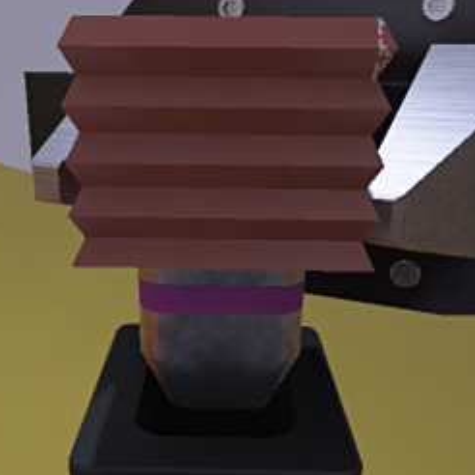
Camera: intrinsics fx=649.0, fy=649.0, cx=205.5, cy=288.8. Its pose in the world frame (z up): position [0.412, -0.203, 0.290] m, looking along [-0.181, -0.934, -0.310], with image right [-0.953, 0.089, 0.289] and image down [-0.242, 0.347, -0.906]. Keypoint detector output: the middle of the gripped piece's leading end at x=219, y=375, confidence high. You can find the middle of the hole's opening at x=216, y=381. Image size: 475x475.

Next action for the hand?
It's lined up and straight, so guide it straight in.
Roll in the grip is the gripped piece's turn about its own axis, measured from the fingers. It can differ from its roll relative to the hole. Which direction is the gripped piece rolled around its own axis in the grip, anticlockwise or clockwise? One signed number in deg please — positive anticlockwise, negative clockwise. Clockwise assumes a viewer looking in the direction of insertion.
23
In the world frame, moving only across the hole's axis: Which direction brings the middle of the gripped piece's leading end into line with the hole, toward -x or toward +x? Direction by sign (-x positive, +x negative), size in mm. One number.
0
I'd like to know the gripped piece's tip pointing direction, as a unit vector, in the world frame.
[-0.28, 0.00, -0.96]
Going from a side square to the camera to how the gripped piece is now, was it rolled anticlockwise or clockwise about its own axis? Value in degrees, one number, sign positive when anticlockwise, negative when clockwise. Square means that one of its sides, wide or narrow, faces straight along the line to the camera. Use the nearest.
0
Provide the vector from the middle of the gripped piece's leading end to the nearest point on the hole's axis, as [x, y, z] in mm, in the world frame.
[0.4, 0.1, -0.1]
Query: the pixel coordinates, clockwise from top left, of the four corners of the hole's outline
x=153, y=338, x=280, y=341, x=300, y=438, x=130, y=435
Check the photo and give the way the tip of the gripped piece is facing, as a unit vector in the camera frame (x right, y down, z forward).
[-0.01, 0.94, 0.35]
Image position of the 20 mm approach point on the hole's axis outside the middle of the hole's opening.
x=218, y=233
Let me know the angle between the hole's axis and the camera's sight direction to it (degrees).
62 degrees
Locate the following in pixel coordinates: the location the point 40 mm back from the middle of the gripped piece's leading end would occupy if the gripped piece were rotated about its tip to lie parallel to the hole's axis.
x=224, y=46
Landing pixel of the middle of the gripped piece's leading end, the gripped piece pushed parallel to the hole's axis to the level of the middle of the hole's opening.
x=219, y=381
